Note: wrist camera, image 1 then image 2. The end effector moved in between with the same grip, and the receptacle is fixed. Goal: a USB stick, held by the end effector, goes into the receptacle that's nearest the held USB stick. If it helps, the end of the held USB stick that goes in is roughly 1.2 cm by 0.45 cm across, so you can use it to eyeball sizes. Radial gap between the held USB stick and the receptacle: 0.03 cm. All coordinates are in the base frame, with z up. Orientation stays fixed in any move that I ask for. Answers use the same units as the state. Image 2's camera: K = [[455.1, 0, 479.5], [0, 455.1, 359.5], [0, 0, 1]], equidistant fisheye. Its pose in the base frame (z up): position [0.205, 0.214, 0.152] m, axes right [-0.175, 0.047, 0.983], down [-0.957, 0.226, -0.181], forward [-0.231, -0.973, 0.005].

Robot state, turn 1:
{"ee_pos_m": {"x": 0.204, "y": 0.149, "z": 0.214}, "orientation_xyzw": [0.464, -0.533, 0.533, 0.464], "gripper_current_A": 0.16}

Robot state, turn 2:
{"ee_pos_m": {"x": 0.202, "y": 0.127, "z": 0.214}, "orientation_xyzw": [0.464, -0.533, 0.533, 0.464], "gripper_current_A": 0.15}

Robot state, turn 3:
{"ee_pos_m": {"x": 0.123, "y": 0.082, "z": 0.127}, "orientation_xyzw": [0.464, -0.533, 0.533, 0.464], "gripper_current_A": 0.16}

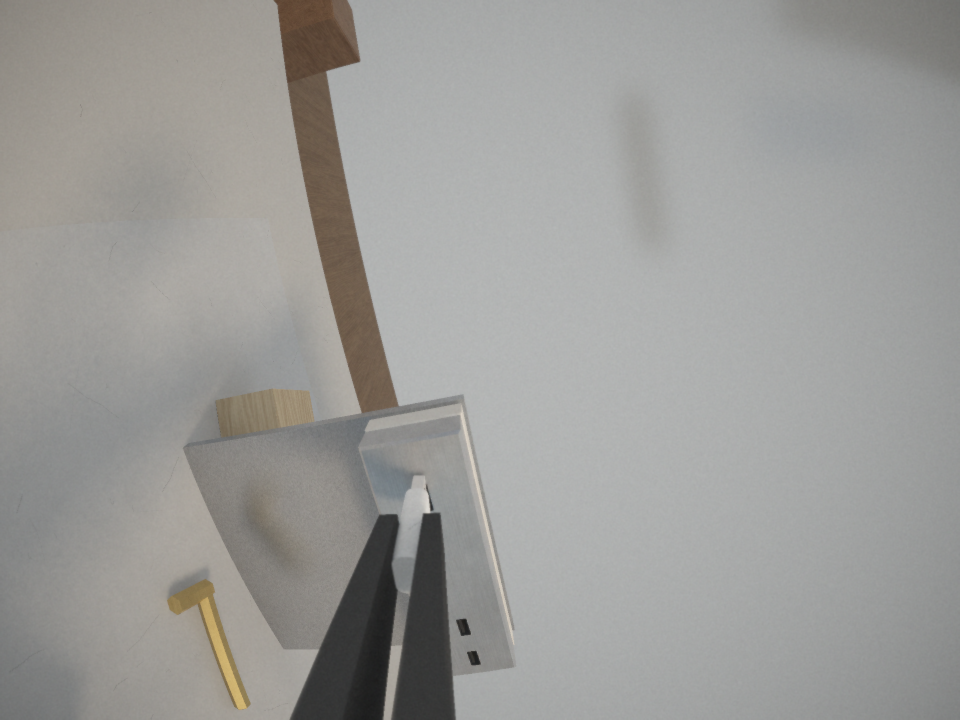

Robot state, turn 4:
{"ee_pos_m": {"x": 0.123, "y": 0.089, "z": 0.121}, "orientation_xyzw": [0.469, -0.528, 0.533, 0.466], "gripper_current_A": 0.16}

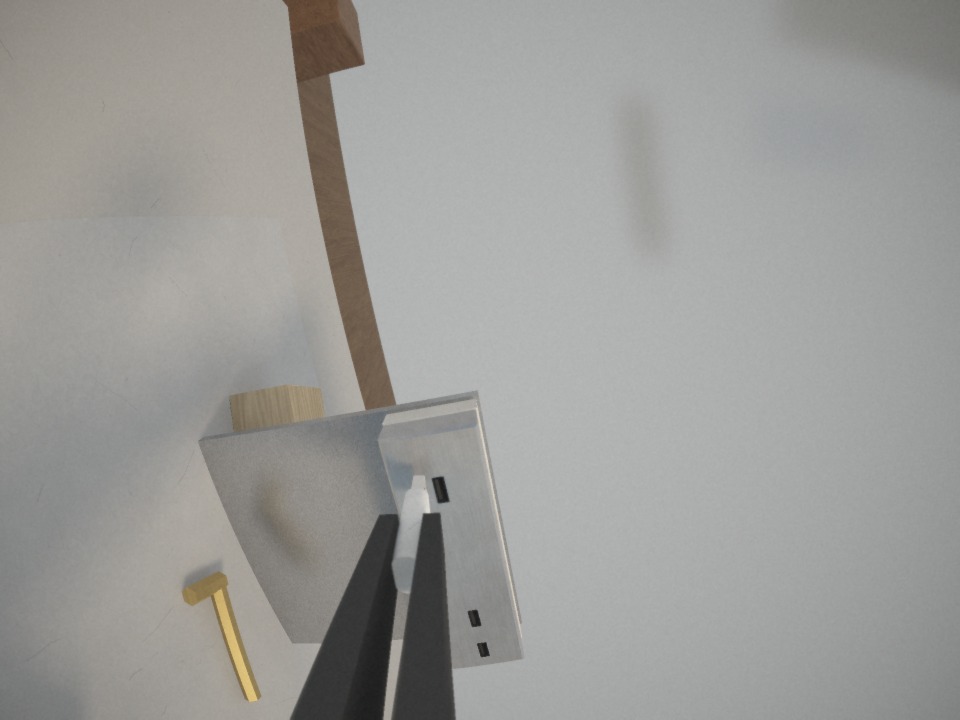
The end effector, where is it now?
{"x": 0.123, "y": 0.089, "z": 0.121}
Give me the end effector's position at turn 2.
{"x": 0.202, "y": 0.127, "z": 0.214}
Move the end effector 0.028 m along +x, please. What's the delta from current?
{"x": 0.028, "y": 0.000, "z": 0.000}
